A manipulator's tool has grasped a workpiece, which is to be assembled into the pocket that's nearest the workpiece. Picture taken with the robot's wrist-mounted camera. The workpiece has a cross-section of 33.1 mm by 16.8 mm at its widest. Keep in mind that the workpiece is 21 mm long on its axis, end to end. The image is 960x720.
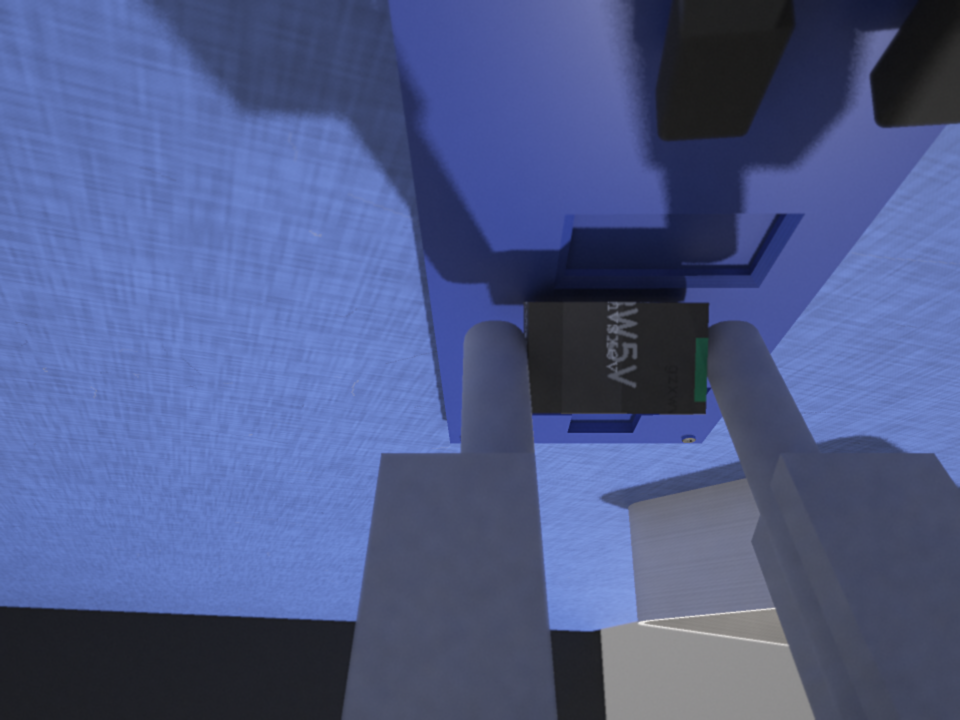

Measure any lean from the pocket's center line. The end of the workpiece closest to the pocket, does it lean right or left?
It leans right.

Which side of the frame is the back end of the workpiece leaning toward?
Left

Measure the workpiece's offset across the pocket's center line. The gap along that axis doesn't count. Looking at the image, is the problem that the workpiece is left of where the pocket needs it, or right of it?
It's left of it.

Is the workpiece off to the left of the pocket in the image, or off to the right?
It's off to the left.

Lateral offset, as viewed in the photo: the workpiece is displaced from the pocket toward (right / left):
Left

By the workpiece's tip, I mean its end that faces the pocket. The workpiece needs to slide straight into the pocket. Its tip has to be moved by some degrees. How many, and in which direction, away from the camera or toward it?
29 degrees, away from the camera.

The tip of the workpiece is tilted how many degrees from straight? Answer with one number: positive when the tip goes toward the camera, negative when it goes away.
+29°

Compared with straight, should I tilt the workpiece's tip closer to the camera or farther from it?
Farther from the camera.

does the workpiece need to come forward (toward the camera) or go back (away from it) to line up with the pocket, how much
forward, 7.6 mm

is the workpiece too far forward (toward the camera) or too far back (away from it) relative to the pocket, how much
too far back, 7.6 mm

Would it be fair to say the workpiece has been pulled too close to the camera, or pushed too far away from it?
pushed
